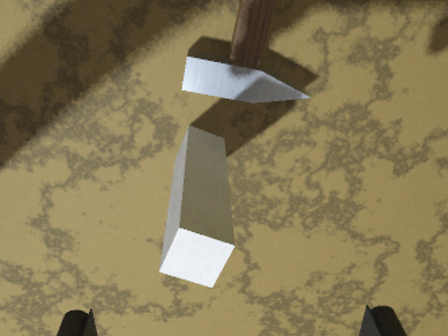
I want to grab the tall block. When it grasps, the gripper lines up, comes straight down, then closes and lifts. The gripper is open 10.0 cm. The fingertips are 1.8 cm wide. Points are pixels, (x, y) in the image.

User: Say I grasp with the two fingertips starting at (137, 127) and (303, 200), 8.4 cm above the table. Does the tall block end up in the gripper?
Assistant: No.
